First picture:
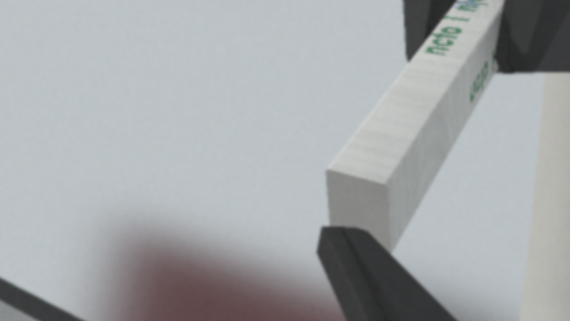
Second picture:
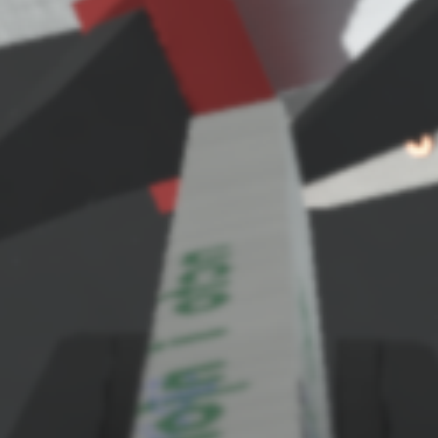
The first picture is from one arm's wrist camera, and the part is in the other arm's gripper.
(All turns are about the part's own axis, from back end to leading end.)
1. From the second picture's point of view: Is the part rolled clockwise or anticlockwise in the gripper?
anticlockwise
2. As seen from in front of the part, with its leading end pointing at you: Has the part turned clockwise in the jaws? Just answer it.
yes
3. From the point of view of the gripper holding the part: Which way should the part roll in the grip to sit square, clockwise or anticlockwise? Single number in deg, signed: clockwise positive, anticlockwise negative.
+14
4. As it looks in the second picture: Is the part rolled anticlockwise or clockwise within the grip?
anticlockwise
